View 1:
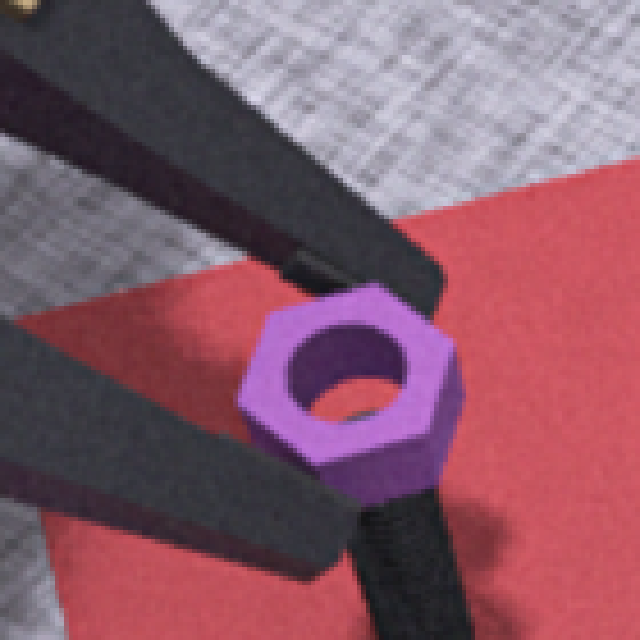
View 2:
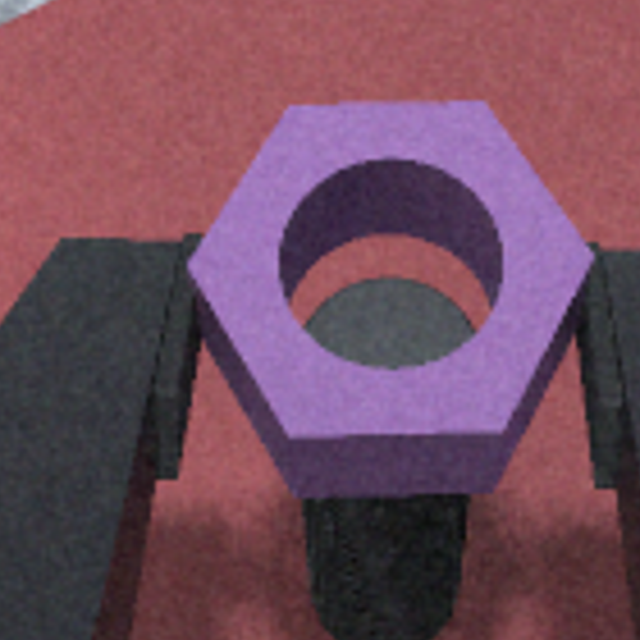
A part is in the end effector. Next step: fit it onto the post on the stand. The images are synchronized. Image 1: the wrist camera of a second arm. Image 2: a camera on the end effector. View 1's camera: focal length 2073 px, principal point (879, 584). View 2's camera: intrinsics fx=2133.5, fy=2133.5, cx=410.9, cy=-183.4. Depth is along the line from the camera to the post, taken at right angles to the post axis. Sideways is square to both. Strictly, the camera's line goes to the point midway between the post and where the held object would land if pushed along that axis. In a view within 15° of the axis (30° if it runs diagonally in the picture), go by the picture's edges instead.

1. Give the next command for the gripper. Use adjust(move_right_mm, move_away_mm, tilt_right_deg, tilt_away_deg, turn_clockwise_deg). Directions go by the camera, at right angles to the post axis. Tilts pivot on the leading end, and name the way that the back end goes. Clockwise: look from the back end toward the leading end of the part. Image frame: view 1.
adjust(0.0, 0.0, 0, 0, 0)

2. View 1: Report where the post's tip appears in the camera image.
(371, 453)

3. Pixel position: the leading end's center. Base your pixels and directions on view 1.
(363, 427)

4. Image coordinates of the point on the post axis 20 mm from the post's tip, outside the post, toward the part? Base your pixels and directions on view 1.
(338, 344)

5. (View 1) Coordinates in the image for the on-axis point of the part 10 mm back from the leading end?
(347, 373)

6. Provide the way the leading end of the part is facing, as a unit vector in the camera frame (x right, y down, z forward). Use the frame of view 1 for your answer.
[-0.05, 0.48, 0.87]

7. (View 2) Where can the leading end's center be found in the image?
(389, 332)

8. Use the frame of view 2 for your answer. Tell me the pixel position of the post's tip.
(389, 364)

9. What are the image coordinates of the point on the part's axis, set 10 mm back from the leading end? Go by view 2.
(391, 262)

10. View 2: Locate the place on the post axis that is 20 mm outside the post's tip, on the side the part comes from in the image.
(392, 223)

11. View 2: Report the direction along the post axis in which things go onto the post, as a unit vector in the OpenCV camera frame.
[-0.02, 0.58, 0.81]

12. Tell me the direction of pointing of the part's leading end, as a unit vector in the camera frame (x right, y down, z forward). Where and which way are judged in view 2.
[-0.02, 0.58, 0.81]

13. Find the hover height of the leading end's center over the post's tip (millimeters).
5.0

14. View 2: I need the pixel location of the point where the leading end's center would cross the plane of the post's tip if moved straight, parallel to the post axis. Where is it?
(389, 364)

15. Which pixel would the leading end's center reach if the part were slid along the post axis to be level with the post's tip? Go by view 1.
(371, 453)
